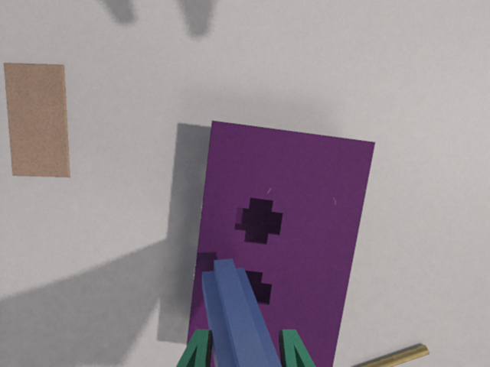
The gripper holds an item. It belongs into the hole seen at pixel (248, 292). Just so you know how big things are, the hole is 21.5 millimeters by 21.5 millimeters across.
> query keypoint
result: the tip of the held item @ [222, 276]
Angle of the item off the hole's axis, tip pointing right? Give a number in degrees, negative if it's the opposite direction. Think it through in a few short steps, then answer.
Tip at [222, 276]
30 mm back along its center line: [234, 321]
If it were straight, that would be at [217, 309]
The difference has a component of 17.8 px right
At about 2.7 px/mm, that's 17.8 / 2.7 = 6.6 mm
Its back end leans asin(6.6 / 30) = 13° that way, so its tip points left
Answer: -13
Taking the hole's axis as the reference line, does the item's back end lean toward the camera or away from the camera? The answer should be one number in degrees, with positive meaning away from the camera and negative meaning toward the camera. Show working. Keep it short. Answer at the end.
Tip at [222, 276]
30 mm back along its center line: [234, 321]
If it were straight, that would be at [217, 309]
The difference has a component of 12.2 px away from the camera
At about 2.5 px/mm, that's 12.2 / 2.5 = 4.9 mm
Its back end leans asin(4.9 / 30) = 9° that way, so its tip points toward the camera
Answer: 9
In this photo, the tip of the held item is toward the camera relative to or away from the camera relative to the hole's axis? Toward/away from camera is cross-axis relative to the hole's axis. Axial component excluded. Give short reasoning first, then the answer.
Tip at [222, 276], hole at [248, 292]
Gap along the axis ≈ 8.1 mm
Pushed straight in, it lands at [223, 269]
Its miss has a component of 21.3 px toward the camera
Scale that way ≈ 1.96 px/mm
Offset = 21.3 / 1.96 = 10.9 mm
Answer: Toward
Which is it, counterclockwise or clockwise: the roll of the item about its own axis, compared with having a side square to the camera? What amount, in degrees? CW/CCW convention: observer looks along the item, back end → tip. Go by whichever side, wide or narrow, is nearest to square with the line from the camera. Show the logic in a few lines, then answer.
Across its tip, its midline runs from [204, 278] to [240, 274]
Square to the camera, that would run from [205, 281] to [240, 271]
So it's rolled about 13° clockwise
Answer: 13° clockwise
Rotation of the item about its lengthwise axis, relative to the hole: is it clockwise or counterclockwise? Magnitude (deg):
7° counterclockwise
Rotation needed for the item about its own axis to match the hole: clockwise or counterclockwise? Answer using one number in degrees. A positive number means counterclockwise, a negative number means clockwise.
-7
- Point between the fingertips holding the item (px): [245, 333]
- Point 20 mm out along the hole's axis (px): [249, 313]
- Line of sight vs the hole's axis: 26°
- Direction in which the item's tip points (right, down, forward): [-0.21, -0.33, 0.92]
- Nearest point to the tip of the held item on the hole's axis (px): [248, 300]
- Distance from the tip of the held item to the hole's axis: 16.6 mm
